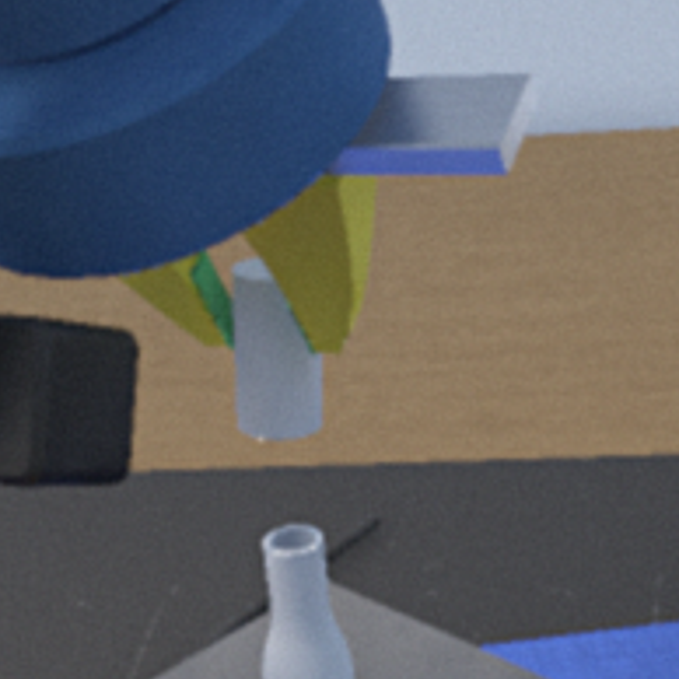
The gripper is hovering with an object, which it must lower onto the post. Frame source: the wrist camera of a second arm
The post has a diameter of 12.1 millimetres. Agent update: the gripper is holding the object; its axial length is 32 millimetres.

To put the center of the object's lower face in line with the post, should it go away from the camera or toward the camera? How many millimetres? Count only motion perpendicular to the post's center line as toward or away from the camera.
Toward, 2 mm
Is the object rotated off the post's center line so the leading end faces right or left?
Left
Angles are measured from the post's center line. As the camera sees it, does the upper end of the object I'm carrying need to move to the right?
No
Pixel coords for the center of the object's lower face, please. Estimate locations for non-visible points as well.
(280, 424)
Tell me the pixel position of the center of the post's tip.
(293, 539)
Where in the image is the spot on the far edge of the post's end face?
(291, 525)
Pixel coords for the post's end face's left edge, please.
(264, 543)
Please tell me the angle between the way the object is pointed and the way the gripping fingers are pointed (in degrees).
32°
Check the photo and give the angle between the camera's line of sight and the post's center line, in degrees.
61°
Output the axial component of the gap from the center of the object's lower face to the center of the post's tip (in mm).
26 mm
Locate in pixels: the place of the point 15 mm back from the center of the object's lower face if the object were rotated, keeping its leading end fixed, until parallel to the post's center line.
(272, 354)
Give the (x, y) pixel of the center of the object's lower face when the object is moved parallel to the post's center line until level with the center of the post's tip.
(292, 536)
